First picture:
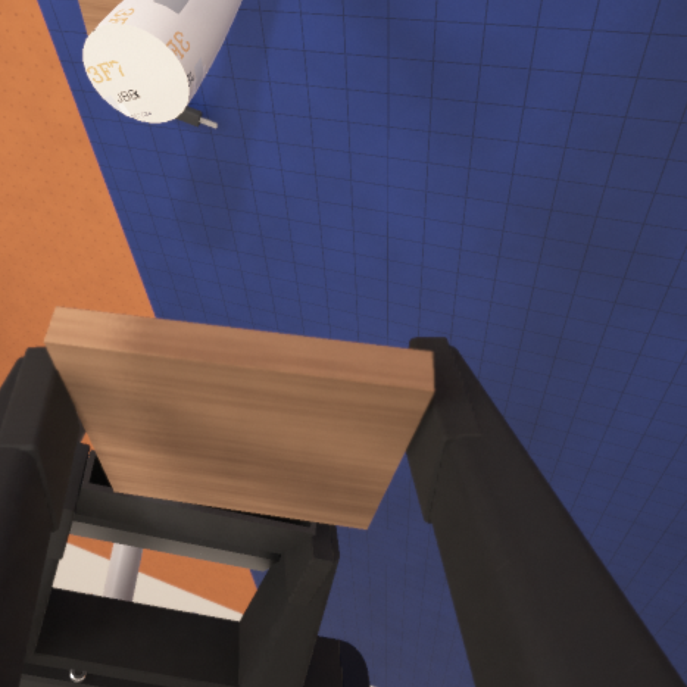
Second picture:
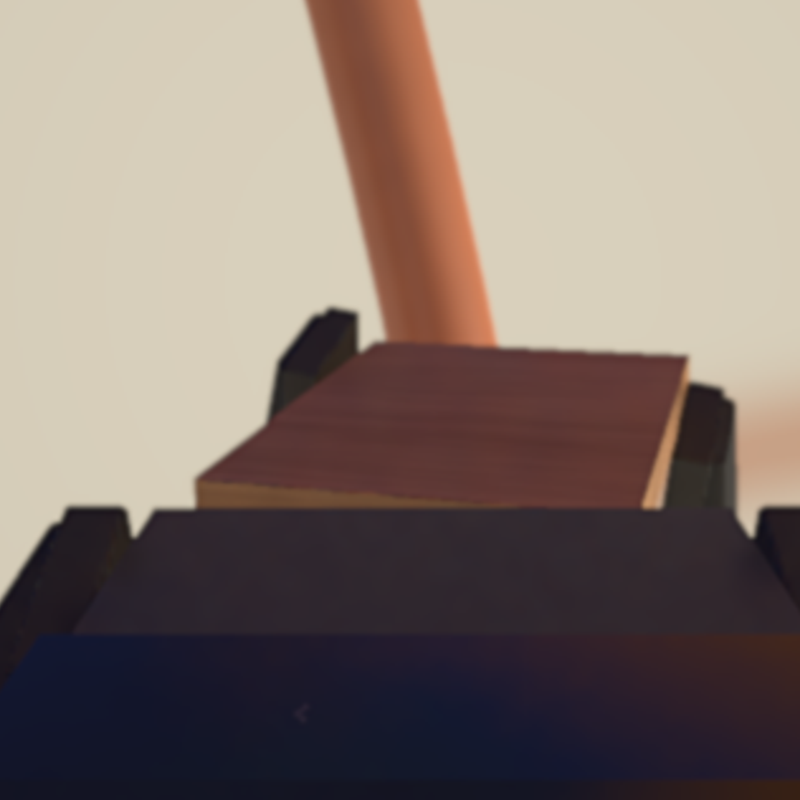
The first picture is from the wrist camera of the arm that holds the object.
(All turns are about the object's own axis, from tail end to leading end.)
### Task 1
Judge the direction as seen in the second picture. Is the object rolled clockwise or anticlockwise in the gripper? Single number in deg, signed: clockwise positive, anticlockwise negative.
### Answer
-9
